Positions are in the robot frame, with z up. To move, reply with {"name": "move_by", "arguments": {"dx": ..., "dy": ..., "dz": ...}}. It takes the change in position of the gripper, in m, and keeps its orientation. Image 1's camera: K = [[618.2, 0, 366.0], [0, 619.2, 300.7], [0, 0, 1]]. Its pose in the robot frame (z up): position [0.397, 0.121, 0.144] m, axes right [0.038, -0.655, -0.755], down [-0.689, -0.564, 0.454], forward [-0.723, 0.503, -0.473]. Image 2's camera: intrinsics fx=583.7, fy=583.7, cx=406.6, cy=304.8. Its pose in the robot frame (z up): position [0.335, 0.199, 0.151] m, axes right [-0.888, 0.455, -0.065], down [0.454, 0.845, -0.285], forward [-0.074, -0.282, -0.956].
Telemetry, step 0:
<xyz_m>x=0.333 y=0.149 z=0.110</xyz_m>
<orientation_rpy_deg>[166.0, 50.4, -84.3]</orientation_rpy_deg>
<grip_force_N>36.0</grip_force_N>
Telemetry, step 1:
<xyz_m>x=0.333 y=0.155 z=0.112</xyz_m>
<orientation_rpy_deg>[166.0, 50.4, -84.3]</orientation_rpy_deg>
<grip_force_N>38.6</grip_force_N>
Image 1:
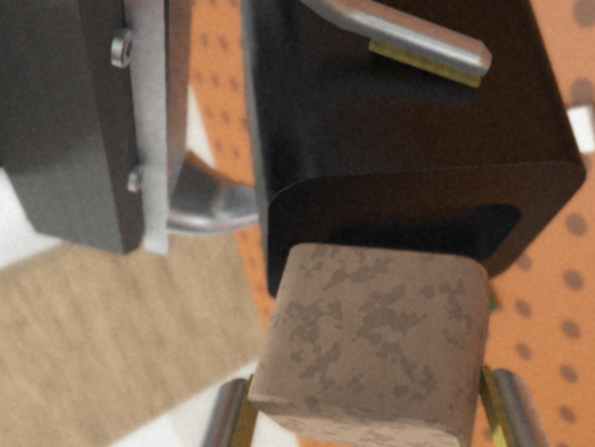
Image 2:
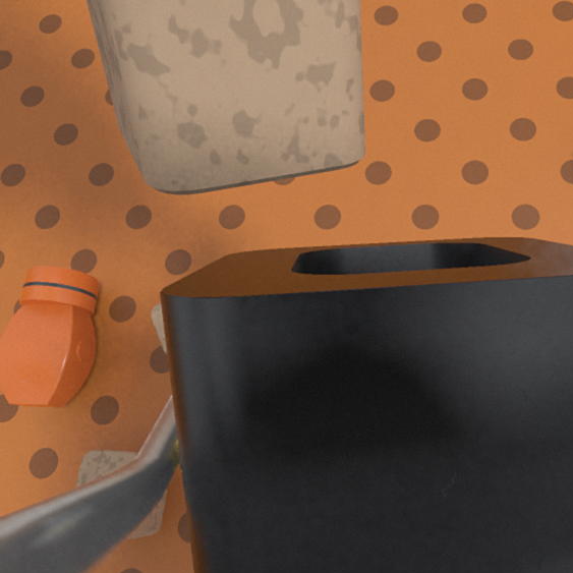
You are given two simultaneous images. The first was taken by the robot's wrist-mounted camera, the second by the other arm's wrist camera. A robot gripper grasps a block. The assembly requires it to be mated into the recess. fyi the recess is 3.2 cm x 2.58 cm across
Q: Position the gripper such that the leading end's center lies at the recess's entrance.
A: {"name": "move_by", "arguments": {"dx": -0.011, "dy": 0.012, "dz": -0.017}}
